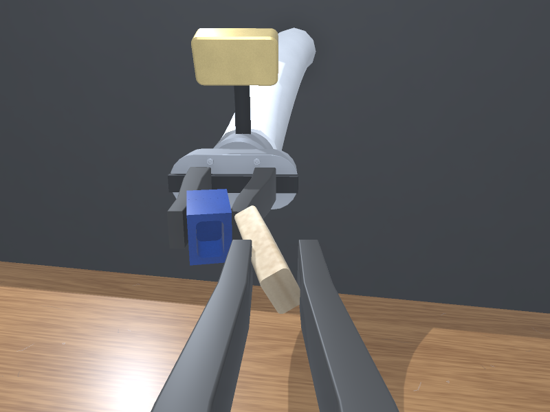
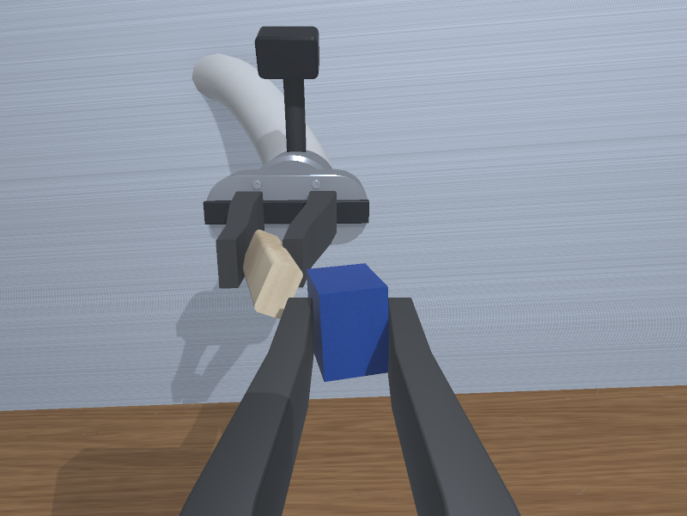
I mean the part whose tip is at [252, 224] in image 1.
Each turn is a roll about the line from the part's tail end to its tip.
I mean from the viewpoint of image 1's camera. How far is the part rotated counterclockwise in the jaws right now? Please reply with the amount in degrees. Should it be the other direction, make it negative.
25.5
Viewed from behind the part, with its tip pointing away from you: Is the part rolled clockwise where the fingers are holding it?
No
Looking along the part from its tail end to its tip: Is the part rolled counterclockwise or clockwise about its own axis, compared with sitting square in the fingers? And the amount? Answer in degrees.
Counterclockwise, 25.5 degrees
